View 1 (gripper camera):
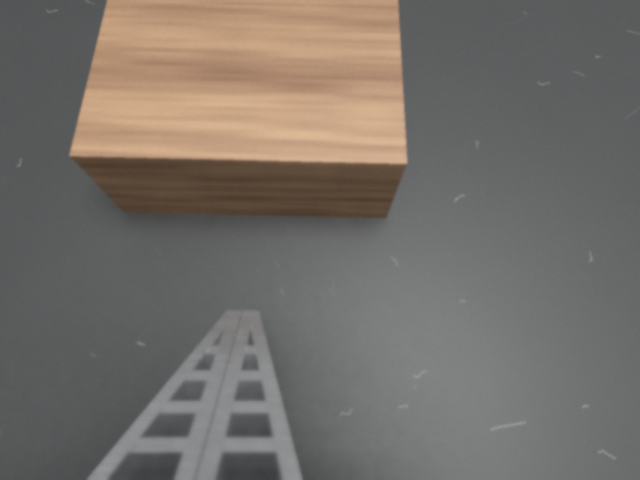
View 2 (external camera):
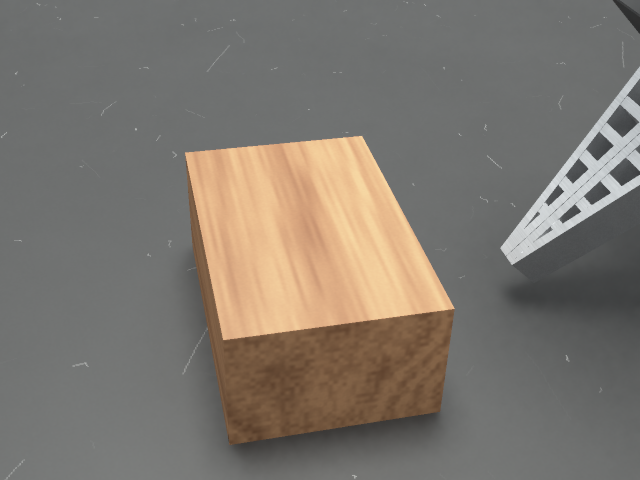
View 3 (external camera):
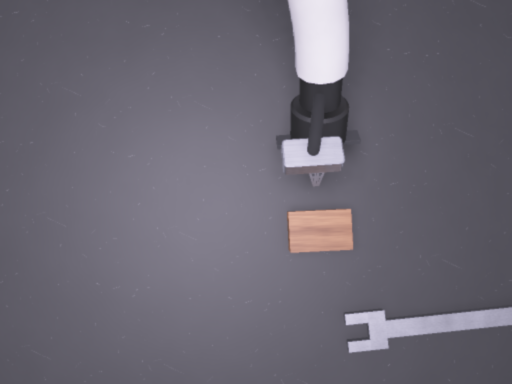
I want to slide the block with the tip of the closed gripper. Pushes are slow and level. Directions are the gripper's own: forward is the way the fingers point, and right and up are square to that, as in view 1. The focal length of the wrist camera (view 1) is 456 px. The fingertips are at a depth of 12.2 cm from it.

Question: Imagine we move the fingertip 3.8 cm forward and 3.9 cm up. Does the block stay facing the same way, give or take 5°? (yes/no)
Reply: yes

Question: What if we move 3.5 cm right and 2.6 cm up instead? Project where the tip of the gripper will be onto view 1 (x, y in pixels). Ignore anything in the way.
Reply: (380, 239)
